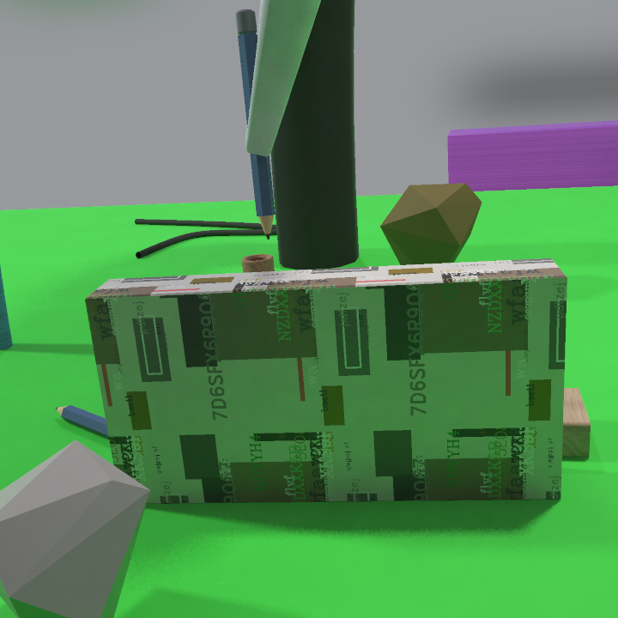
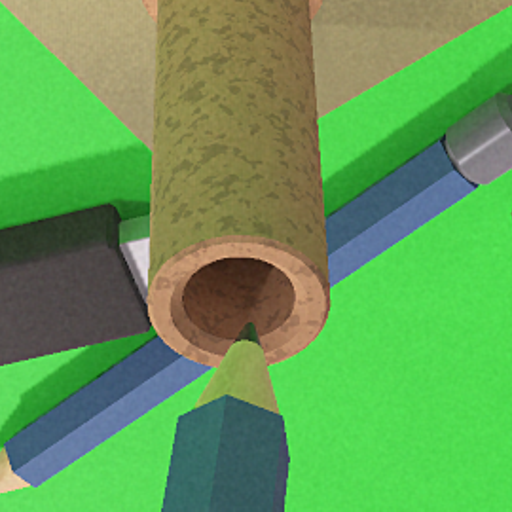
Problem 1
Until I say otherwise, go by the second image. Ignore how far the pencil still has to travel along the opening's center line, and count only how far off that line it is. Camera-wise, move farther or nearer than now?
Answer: Farther
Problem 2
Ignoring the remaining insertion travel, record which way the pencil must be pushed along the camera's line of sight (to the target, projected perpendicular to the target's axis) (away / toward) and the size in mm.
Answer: Away, 5.7 mm
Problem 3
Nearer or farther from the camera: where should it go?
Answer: farther
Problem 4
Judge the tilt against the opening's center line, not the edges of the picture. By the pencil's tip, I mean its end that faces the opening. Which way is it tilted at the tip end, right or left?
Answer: right
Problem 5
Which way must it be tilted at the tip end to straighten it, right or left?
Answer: left
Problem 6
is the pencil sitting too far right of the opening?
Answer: yes
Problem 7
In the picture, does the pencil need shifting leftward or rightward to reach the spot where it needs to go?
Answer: It needs shifting leftward.
